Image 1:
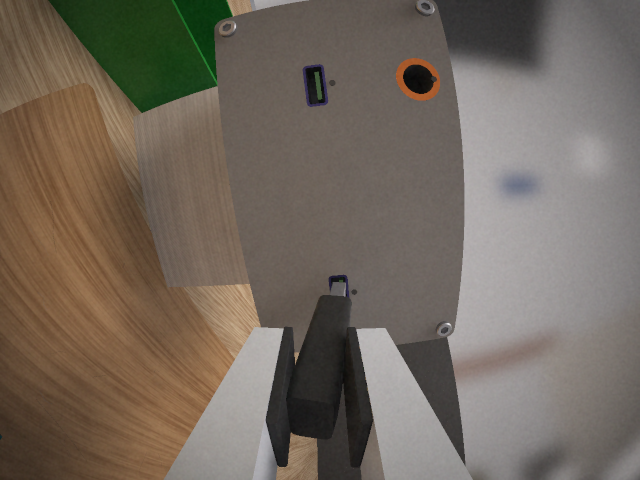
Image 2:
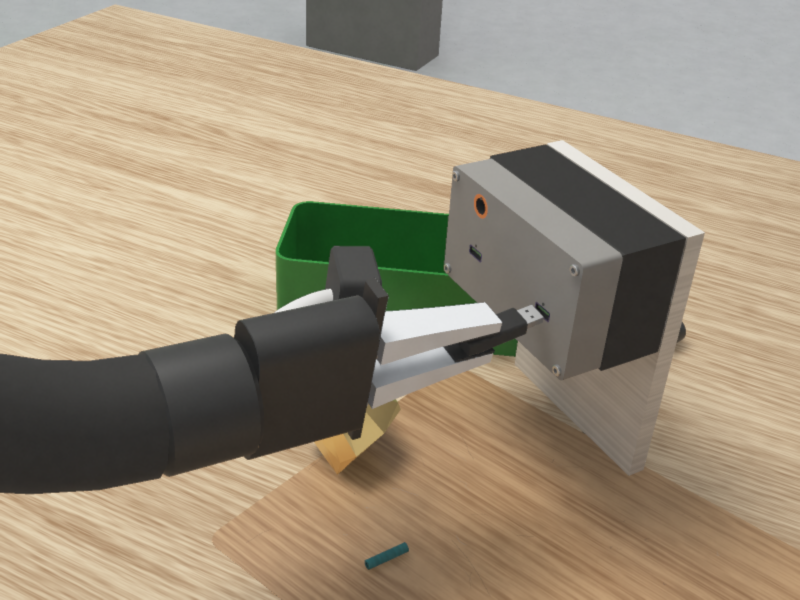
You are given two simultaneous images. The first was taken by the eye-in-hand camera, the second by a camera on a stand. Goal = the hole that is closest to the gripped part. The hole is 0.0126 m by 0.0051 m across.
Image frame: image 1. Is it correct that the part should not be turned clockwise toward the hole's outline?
Yes

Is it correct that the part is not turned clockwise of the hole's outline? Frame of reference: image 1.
No

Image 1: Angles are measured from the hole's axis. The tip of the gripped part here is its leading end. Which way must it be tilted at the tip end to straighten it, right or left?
left

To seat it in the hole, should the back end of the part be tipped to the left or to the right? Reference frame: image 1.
right
